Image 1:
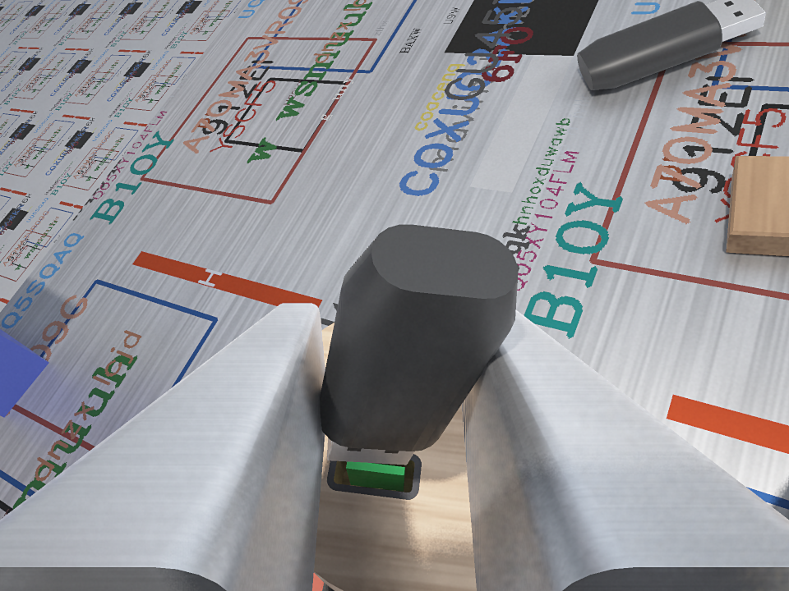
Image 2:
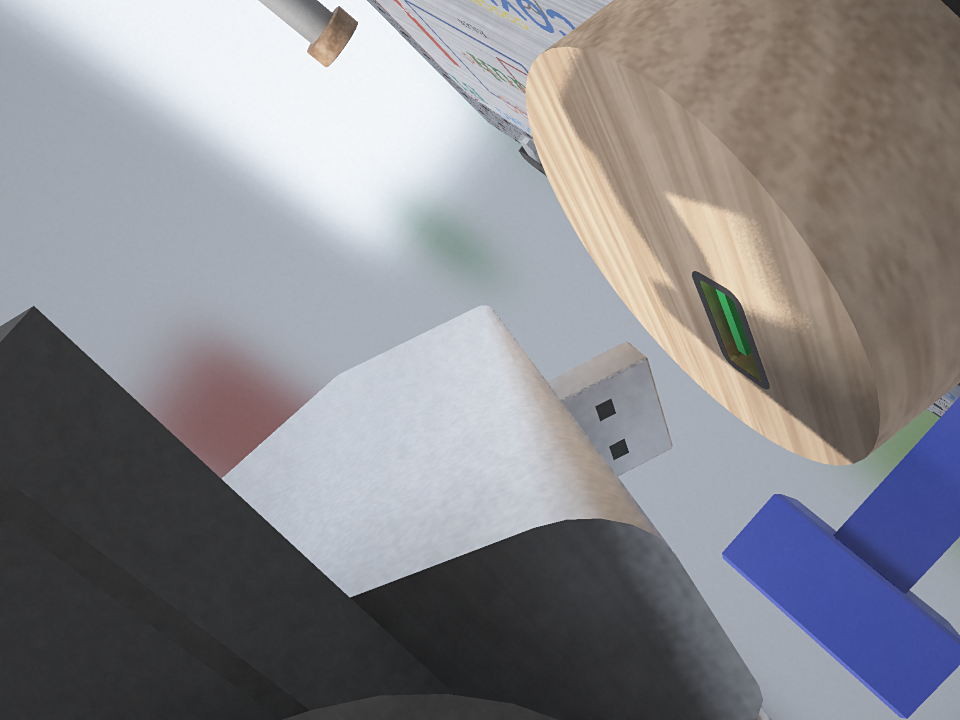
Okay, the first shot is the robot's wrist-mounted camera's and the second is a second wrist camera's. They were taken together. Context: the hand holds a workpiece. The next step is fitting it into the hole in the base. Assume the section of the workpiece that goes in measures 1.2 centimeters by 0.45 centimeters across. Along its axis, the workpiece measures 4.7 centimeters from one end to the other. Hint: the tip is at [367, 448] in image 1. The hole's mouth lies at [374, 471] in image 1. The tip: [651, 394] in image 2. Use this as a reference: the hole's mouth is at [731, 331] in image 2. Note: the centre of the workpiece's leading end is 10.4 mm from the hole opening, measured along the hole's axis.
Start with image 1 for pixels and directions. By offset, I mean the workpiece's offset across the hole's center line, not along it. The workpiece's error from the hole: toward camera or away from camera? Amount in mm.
Away from camera, 0.8 mm.

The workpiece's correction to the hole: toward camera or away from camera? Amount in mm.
Toward camera, 0.8 mm.

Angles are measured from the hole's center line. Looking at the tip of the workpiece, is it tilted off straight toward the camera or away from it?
Toward

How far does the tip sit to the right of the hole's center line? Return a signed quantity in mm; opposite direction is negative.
-0.5

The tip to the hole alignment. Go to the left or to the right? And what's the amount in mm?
Right, 0.5 mm

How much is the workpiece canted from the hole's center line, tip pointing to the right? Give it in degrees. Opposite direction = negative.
-11

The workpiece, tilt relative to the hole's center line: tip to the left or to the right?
Left

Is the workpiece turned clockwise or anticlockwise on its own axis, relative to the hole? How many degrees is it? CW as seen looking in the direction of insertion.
Anticlockwise, 7°

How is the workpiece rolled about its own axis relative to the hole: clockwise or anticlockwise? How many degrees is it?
Anticlockwise, 7°

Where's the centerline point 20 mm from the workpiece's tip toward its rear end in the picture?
[391, 391]

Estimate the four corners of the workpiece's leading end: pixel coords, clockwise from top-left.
[328, 431], [406, 436], [407, 465], [326, 461]

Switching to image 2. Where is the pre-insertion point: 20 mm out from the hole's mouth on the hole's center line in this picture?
[578, 450]

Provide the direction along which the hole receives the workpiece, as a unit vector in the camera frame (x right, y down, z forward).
[0.79, -0.61, 0.05]

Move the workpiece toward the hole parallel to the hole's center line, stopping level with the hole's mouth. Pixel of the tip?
[729, 333]

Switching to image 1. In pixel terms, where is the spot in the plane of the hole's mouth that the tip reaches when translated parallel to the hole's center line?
[370, 467]

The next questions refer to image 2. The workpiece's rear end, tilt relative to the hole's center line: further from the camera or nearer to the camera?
Nearer

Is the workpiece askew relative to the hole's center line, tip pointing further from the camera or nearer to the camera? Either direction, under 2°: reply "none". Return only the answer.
Further
